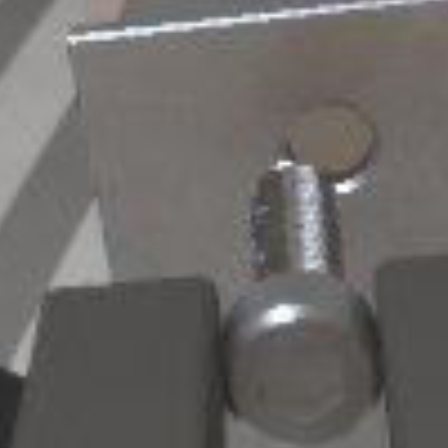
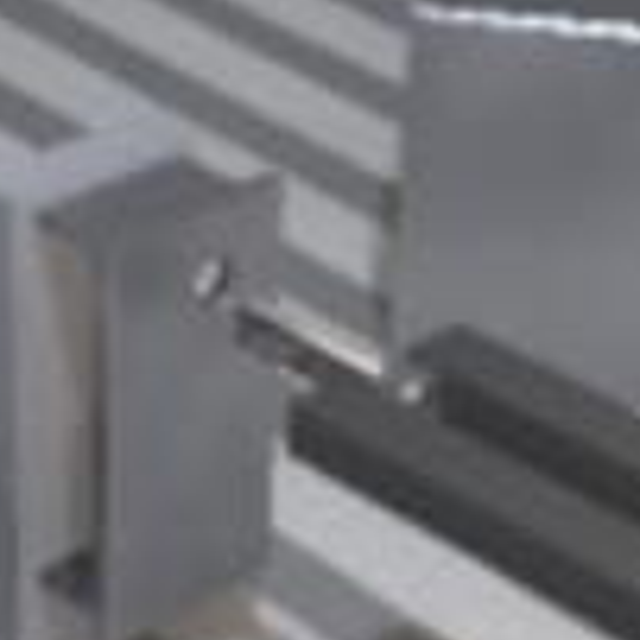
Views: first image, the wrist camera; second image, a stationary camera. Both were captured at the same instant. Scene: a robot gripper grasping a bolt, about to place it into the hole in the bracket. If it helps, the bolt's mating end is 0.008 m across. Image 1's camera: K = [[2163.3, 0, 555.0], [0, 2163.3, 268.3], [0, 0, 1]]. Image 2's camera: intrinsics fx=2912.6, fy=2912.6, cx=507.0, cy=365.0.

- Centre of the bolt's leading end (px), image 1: [294, 198]
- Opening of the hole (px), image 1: [330, 147]
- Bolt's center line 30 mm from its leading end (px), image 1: [300, 342]
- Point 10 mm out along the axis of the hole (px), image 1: [330, 183]
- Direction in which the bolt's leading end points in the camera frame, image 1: [-0.12, -0.41, 0.90]
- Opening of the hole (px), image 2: [217, 284]
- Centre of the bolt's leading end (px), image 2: [245, 319]
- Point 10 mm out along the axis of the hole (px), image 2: [262, 306]
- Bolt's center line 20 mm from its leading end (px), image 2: [340, 369]
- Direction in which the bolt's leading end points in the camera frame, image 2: [-0.77, -0.39, 0.51]
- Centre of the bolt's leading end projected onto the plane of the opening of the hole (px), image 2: [201, 296]
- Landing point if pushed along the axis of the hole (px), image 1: [295, 162]
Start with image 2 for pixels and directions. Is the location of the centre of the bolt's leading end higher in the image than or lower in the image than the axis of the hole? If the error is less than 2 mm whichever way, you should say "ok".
Lower
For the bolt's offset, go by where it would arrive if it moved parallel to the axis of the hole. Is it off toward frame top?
No
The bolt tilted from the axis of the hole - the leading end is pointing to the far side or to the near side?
Near side
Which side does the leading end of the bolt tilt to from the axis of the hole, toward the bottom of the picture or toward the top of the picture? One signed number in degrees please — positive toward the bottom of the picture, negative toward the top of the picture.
-1
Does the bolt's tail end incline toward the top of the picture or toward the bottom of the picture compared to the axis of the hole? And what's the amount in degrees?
Down, 1°
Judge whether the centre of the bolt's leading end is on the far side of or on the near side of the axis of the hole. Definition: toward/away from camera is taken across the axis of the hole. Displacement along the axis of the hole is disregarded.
Near side
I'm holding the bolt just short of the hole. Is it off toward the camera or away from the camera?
It's off toward the camera.
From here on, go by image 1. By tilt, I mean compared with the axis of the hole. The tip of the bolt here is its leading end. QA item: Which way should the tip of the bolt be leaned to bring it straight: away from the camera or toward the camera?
The tip should be leaned 2° away from the camera.
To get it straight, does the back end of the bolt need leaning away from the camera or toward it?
Toward the camera
